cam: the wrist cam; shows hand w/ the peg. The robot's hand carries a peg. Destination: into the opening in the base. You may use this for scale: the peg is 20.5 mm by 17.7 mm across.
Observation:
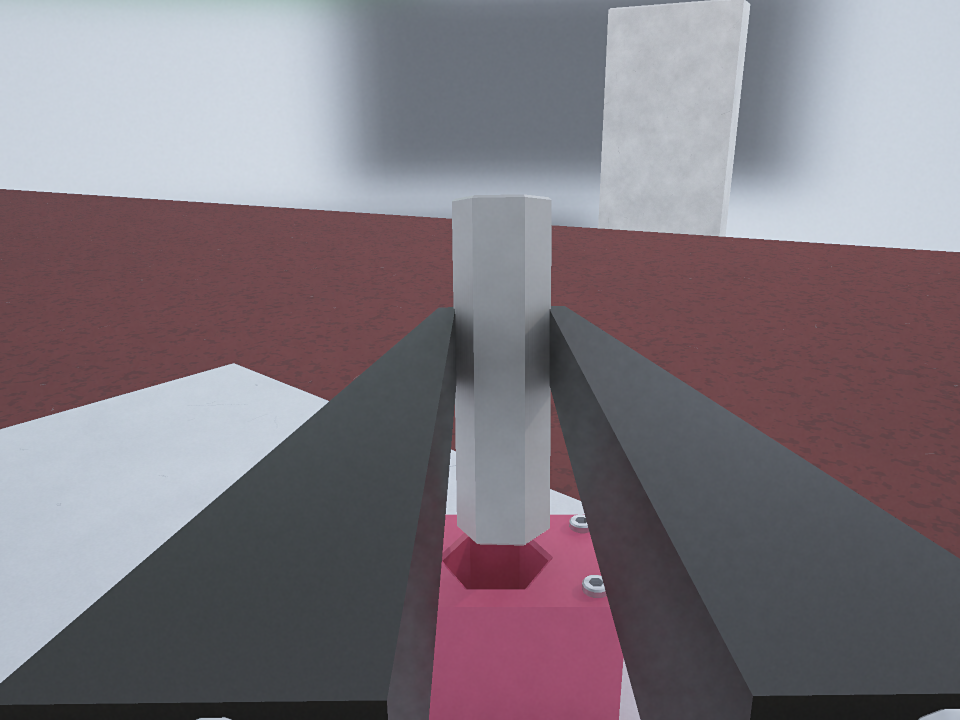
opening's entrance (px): [495, 557]
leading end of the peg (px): [503, 529]
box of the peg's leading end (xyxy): [461, 514, 544, 545]
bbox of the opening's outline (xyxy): [445, 531, 545, 586]
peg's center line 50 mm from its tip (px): [501, 302]
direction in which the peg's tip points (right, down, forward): [0.01, 0.99, 0.15]
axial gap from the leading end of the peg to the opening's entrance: 7.3 mm
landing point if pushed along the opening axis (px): [503, 557]
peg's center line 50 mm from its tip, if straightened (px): [503, 309]
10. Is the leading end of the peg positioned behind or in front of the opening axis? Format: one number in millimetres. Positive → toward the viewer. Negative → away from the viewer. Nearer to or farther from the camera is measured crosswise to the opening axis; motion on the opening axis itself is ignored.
-0.1
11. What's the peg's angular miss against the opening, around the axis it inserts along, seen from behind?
5 degrees clockwise
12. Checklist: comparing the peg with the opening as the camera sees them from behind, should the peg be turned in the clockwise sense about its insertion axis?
No
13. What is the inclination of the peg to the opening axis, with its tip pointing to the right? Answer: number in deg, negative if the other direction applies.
0
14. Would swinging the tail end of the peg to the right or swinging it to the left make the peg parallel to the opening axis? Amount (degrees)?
0 deg
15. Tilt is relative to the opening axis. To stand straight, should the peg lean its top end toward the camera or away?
toward
